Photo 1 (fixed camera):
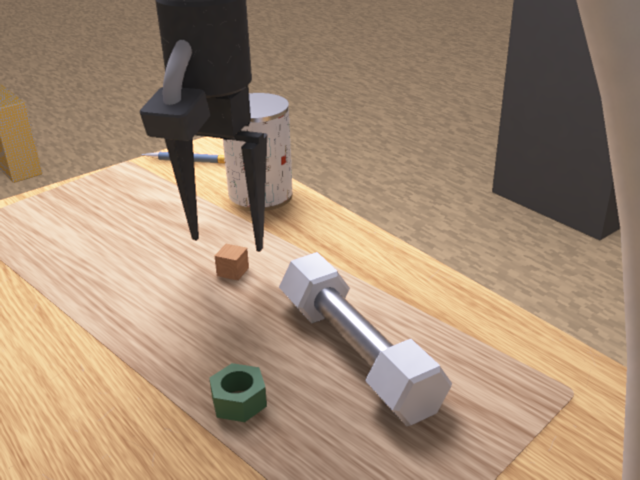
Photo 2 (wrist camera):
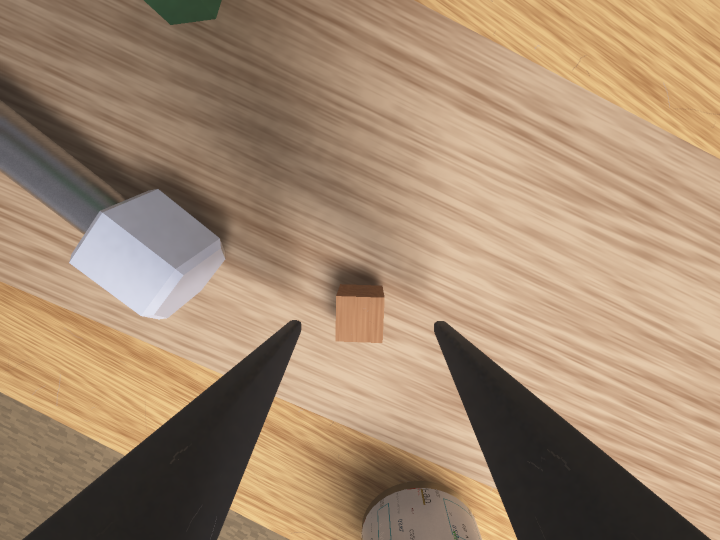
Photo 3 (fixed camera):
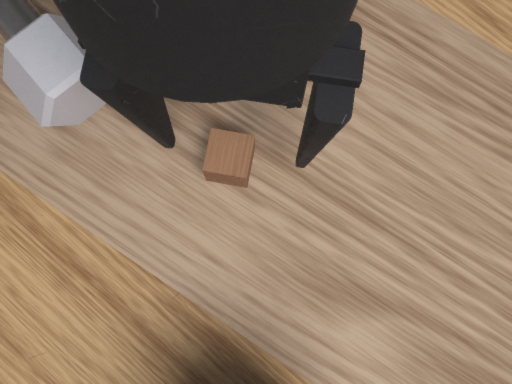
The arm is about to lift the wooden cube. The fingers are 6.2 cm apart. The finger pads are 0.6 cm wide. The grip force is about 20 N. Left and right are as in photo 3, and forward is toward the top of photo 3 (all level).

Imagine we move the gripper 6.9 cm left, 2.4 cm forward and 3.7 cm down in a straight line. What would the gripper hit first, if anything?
The wooden cube
